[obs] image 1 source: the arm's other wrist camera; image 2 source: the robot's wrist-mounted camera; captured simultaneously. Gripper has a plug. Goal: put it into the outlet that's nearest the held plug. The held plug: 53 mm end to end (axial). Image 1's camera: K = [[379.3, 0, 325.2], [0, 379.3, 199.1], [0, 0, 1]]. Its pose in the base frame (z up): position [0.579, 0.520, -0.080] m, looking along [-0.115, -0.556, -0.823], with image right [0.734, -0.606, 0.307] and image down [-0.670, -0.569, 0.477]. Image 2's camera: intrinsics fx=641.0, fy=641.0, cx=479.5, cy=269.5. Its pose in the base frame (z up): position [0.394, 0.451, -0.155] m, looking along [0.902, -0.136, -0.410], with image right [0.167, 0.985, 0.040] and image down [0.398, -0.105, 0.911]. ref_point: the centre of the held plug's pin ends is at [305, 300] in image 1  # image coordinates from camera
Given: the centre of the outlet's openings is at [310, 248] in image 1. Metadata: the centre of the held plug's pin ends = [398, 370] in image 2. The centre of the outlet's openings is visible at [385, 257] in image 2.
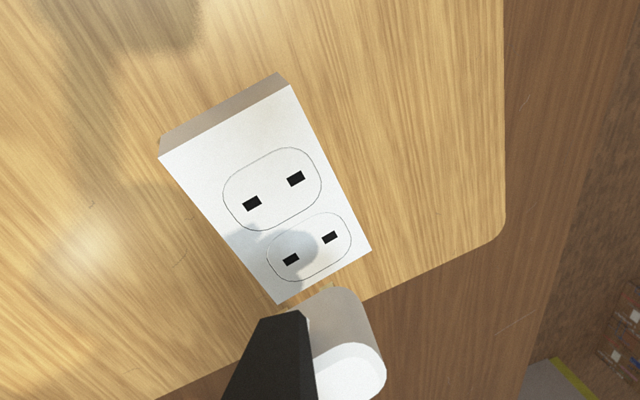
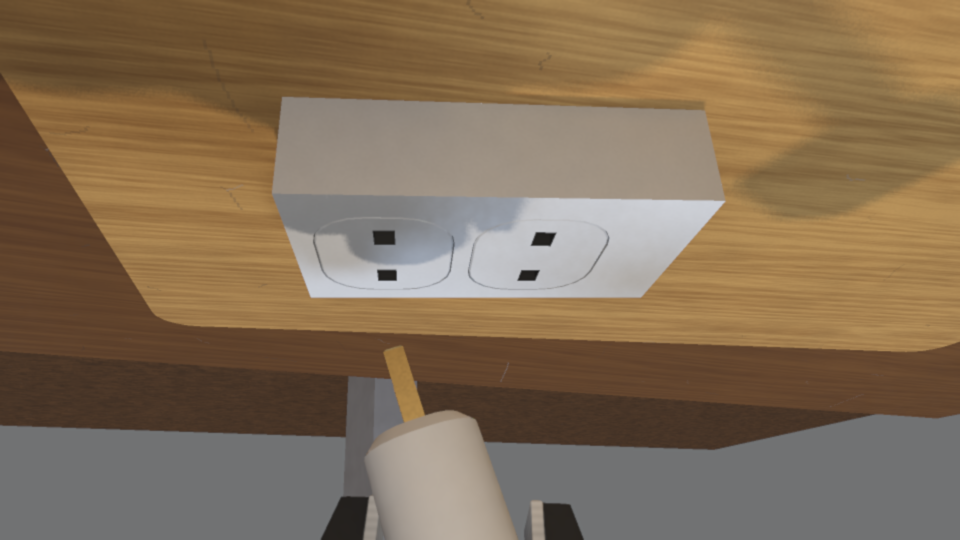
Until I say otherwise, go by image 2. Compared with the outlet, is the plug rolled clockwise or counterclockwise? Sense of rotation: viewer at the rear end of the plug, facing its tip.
Counterclockwise
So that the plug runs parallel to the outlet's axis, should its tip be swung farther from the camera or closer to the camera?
Closer
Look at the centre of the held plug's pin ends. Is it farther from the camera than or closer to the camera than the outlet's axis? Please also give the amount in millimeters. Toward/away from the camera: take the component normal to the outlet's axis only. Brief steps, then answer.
Image 2: tip at [398, 370], outlet at [385, 257]
Image 1: tip at [305, 300], outlet at [310, 248]
Let g be the gap along the axis, d the offset away from image 2's camera, and s the offset to the right in image 2
s ≈ 3.3 mm
In image 2 it looks 24.5 mm out along the axis: 0.9 g + 0.43 d = 24.5
In image 1 it looks -11.2 mm across the axis (right is positive): 1.0 d - 0.07 s = -11.2
Solving: g = 32.5 mm, d = -11.0 mm
Final answer: 11.0 mm closer
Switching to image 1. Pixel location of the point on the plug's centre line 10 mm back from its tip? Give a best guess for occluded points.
[306, 314]
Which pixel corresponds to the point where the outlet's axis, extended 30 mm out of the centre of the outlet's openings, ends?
[329, 289]
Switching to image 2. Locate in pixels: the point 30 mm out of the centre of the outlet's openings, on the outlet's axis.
[383, 373]
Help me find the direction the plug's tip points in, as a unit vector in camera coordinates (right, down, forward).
[-0.33, -0.84, 0.44]
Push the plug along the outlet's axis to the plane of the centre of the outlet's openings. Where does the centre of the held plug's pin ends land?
[399, 238]
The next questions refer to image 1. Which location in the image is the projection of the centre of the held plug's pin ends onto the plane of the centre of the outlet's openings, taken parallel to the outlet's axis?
[287, 254]
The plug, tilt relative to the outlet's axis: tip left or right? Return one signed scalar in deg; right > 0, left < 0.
+7
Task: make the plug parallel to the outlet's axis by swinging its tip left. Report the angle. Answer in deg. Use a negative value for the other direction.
+7
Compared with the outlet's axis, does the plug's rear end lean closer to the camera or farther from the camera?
Closer
